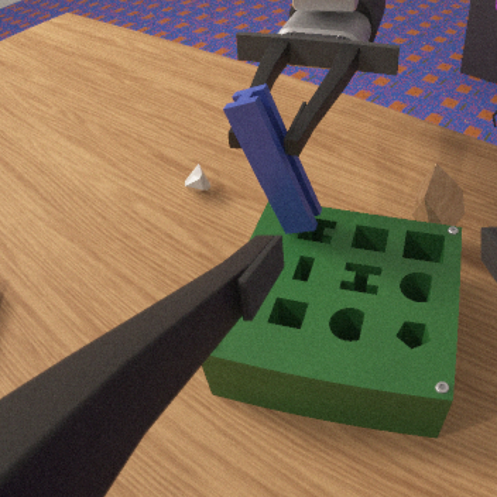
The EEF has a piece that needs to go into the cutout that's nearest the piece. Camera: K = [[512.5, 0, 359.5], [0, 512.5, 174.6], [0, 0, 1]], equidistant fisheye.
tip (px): (304, 221)
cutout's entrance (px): (317, 229)
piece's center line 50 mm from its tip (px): (270, 150)
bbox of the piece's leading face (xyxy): [286, 209, 321, 233]
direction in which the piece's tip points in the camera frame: [0.30, 0.79, 0.54]
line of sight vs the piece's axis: 55°
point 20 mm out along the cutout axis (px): (317, 203)
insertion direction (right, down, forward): [-0.05, 0.80, 0.60]
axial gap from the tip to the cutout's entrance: 5.6 mm
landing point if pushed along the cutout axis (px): (304, 228)
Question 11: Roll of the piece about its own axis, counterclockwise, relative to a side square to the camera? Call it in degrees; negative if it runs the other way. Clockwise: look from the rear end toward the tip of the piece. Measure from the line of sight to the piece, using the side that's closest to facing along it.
-30
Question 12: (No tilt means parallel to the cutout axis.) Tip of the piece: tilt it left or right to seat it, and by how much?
Left by 20°
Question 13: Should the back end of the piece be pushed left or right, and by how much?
Right, 20°
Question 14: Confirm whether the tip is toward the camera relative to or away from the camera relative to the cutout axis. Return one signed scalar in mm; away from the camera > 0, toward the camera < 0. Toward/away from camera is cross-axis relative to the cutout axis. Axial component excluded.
1.4
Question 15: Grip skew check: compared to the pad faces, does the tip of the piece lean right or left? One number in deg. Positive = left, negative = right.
-20
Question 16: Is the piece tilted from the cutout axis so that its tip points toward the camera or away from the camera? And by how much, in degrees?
toward, 4°
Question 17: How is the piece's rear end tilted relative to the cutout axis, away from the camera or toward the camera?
away
